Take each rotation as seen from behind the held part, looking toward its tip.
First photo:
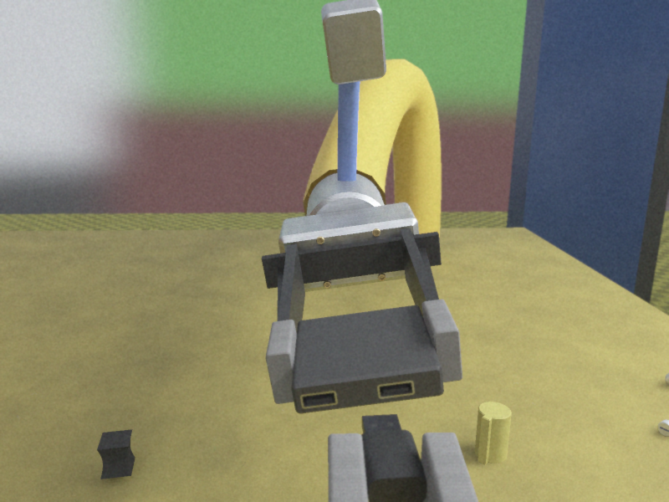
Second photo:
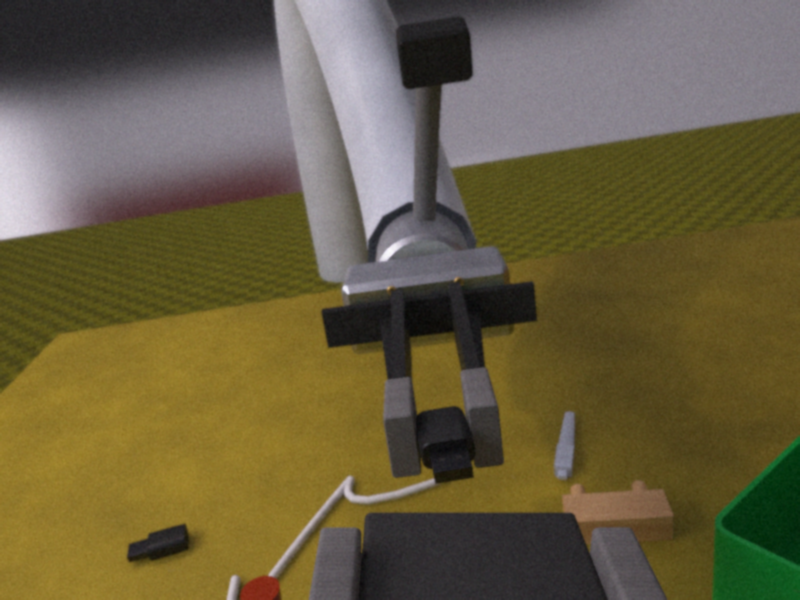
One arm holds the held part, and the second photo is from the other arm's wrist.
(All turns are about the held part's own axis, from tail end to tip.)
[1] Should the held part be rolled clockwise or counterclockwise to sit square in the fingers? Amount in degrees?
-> 0°
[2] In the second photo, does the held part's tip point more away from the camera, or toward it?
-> toward
